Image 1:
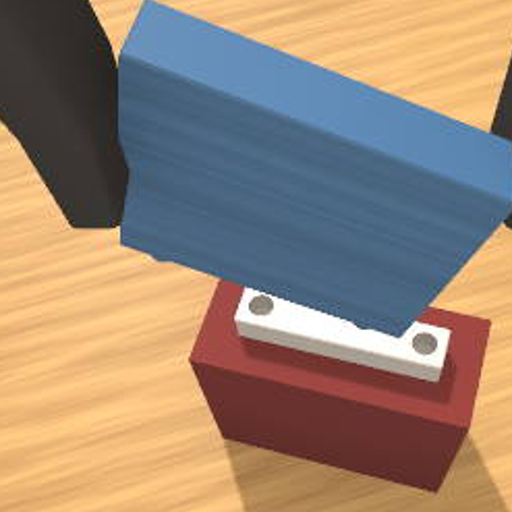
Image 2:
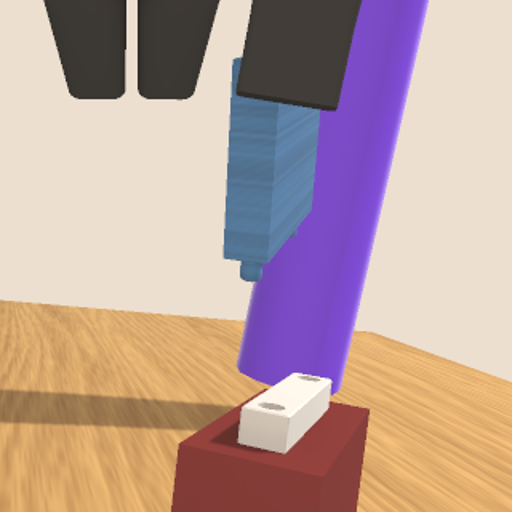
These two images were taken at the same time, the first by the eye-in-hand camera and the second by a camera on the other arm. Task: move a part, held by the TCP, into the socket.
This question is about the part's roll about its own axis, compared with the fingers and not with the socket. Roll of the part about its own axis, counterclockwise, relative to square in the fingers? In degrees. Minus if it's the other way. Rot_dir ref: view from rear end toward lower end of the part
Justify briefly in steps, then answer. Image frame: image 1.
Across its lower end, its midline runs from (150, 247) to (374, 323)
Square in the fingers, that would run from (144, 271) to (376, 299)
So it's rolled about 14° clockwise
Answer: -14

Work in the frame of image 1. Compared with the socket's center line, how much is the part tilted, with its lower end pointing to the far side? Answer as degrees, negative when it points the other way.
4

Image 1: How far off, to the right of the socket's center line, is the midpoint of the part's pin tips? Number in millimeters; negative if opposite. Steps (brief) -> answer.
Lower end at (265, 286), socket at (341, 324)
Gap along the axis ≈ 34.7 mm
Pushed straight in, it lands at (277, 357)
Its miss has a component of 66.9 px left
Scale that way ≈ 3.85 px/mm
Offset = 66.9 / 3.85 = 17.4 mm
Answer: -17.4

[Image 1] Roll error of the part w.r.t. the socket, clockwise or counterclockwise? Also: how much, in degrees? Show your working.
Across its lower end, its midline runs from (150, 247) to (374, 323)
Matched to the socket, that would run from (151, 243) to (372, 327)
So it's rolled about 2° counterclockwise
Answer: Counterclockwise, 2°

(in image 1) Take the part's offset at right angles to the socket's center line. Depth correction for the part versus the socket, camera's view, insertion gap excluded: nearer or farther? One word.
farther

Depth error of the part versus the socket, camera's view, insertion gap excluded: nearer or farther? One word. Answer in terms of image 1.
nearer
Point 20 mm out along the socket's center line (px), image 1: (342, 283)
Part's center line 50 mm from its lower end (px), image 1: (325, 129)
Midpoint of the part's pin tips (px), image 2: (270, 255)
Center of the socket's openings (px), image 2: (292, 391)
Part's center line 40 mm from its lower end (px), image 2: (280, 113)
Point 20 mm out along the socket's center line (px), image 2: (301, 316)
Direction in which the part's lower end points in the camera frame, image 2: [-0.01, 0.94, 0.33]
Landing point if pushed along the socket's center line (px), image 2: (256, 374)
